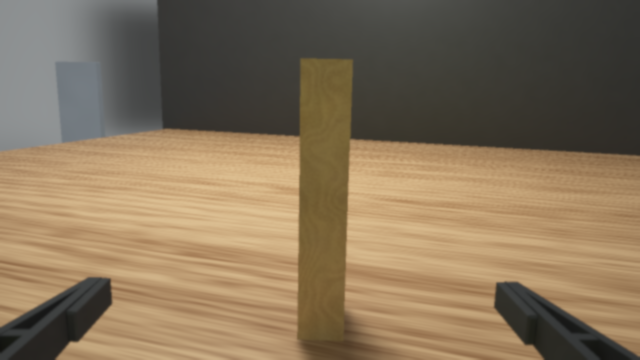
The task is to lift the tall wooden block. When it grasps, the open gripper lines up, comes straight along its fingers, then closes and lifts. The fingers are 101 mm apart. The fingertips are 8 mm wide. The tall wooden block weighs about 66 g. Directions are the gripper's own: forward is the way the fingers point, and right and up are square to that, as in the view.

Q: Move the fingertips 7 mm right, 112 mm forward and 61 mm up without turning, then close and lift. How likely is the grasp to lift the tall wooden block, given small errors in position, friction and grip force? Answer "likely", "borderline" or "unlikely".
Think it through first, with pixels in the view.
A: Open fingertips: (215, 66) and (431, 71)
Their height above the table: 125 mm
Way in: clear.
The fingers overlap it by 24 mm from their tips.
Width at the pads: 22 mm
Once gripped, the pads press on it head-on.
Weight: about 66 g
Center of mass: (324, 197)
The pads can hold that.
Answer: likely
